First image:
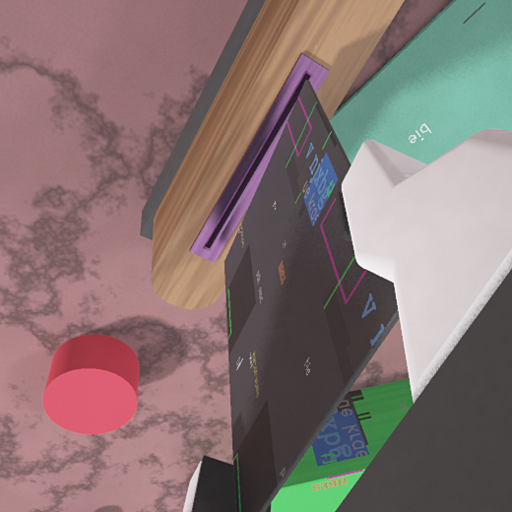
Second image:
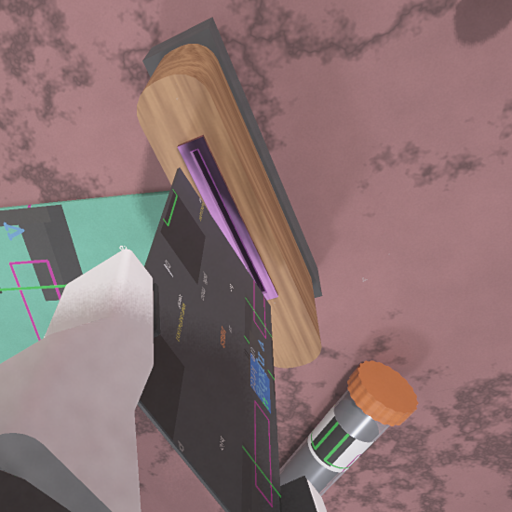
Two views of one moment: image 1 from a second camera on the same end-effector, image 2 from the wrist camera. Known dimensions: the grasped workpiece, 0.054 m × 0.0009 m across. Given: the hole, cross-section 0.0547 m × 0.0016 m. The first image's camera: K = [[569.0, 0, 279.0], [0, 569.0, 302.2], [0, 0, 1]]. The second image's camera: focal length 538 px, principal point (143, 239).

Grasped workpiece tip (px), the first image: (262, 179)
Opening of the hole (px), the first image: (254, 168)
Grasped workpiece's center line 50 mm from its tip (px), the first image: (283, 291)
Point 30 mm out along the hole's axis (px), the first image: (270, 217)
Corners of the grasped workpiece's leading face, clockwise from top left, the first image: (303, 84), (306, 86), (228, 258), (225, 257)
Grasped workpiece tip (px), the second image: (226, 240)
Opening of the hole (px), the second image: (231, 226)
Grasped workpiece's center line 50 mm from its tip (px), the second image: (217, 345)
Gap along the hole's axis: 7 mm
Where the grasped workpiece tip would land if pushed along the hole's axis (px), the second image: (227, 229)
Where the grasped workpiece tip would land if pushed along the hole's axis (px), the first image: (259, 169)
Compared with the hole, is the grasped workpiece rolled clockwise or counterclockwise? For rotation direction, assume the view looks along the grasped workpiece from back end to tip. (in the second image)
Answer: Counterclockwise
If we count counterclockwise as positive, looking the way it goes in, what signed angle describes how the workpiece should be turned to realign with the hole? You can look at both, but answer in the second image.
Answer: -8°
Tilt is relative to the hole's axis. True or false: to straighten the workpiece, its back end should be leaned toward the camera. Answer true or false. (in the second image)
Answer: false
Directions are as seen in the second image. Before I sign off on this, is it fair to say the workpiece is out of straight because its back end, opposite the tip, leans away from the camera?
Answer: No
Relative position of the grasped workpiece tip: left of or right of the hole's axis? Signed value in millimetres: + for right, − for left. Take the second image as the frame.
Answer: -1
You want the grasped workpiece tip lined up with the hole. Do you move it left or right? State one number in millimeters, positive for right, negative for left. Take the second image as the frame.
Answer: 1
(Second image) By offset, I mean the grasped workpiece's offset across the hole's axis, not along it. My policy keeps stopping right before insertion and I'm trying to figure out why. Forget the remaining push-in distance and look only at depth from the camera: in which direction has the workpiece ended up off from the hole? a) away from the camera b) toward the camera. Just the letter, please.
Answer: a
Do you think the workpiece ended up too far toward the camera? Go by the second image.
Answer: No
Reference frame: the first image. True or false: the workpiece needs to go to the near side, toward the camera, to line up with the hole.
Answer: True
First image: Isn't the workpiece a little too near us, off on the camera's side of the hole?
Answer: No
